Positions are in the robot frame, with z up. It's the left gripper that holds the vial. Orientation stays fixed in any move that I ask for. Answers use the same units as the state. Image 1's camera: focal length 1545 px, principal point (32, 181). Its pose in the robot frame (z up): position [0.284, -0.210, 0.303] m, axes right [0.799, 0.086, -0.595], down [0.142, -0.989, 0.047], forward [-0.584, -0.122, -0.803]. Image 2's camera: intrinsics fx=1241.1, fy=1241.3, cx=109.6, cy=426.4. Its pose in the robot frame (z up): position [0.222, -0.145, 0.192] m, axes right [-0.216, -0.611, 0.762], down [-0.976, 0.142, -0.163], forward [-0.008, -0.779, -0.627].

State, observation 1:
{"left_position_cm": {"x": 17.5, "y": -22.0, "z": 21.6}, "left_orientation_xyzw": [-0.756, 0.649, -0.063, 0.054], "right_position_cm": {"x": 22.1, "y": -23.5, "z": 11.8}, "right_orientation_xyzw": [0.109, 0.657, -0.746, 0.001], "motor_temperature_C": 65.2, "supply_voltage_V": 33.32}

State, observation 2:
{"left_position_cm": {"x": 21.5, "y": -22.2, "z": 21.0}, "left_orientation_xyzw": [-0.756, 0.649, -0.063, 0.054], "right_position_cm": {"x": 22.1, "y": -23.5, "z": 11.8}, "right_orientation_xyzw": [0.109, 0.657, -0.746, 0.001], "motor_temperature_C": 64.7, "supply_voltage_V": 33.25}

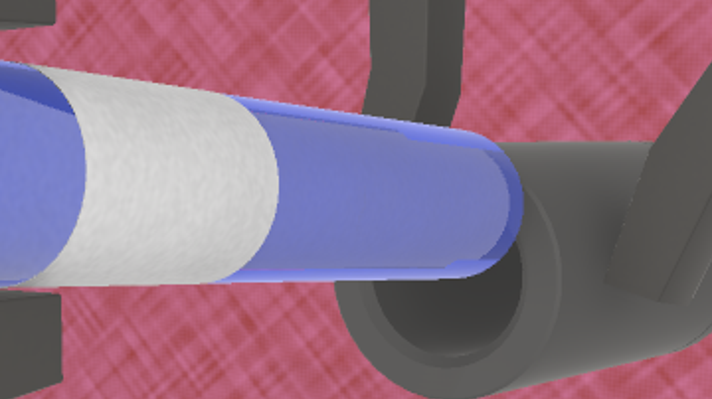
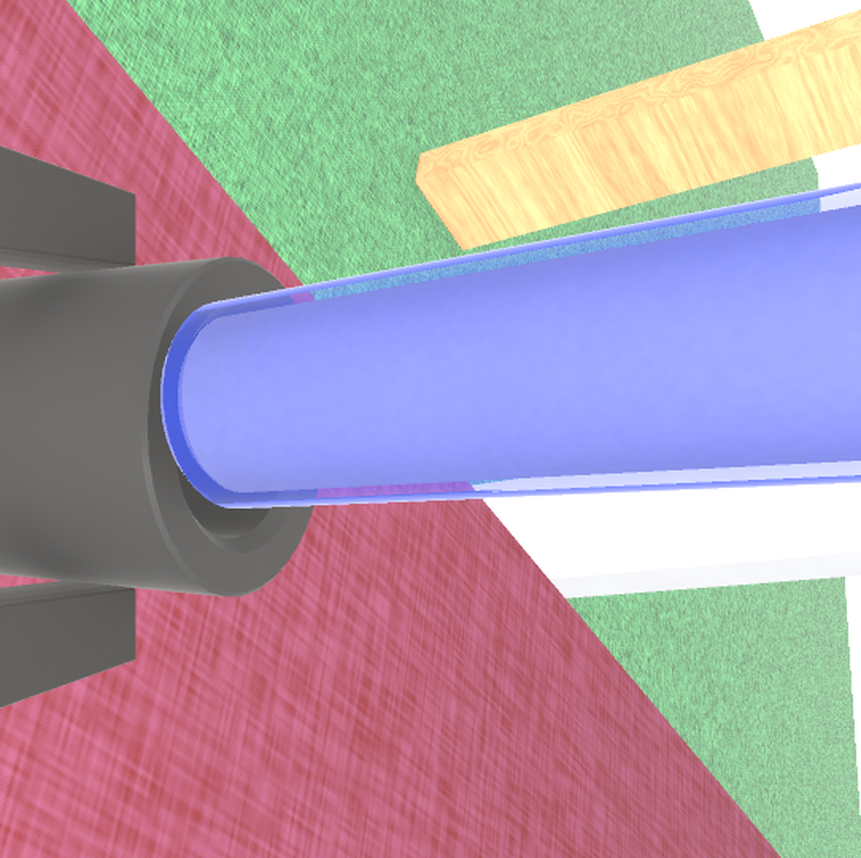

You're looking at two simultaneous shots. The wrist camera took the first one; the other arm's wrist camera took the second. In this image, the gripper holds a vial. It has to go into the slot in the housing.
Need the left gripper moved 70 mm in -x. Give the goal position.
{"x": 14.5, "y": -22.2, "z": 21.0}
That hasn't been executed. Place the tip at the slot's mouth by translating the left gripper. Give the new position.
{"x": 21.3, "y": -23.1, "z": 20.6}
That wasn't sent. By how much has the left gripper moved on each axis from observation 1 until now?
{"x": 4.0, "y": -0.2, "z": -0.6}
